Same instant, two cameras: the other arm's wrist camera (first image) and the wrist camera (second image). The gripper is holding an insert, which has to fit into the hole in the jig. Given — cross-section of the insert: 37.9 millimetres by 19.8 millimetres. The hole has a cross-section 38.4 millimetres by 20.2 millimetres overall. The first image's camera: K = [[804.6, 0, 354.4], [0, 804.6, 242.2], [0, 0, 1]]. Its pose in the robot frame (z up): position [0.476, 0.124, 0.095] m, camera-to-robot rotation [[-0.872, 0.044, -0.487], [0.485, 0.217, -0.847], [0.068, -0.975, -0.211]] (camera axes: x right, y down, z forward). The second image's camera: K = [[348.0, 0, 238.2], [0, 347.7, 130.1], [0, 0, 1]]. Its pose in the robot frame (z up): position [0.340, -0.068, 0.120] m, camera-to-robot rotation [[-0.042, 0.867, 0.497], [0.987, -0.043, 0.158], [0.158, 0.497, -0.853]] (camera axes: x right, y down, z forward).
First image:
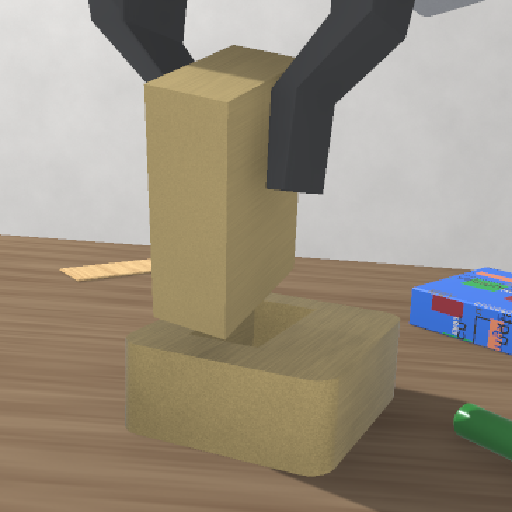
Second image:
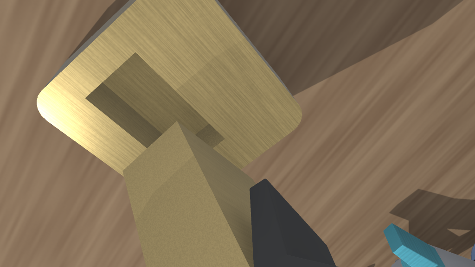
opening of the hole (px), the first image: (256, 321)
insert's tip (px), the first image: (228, 291)
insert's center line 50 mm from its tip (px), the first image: (230, 106)
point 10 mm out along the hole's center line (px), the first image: (258, 286)
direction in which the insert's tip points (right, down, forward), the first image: [-0.09, 0.87, 0.48]
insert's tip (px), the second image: (195, 175)
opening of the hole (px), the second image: (159, 119)
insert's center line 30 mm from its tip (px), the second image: (234, 260)
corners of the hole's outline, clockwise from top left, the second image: (85, 98), (135, 52), (224, 138), (179, 174)
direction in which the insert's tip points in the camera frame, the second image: [-0.40, -0.57, 0.72]
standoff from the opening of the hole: 12.4 mm
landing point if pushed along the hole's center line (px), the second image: (193, 152)
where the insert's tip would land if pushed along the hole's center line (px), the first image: (226, 336)

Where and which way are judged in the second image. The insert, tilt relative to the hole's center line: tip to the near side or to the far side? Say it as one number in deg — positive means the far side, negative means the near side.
-7

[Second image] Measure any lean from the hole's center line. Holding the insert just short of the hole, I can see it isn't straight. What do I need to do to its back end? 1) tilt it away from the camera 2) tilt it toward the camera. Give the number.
2

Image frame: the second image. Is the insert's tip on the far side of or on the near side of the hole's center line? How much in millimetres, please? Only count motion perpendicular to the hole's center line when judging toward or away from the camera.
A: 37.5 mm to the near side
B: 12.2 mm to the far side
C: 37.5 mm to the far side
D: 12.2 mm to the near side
B

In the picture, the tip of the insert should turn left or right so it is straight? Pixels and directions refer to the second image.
right
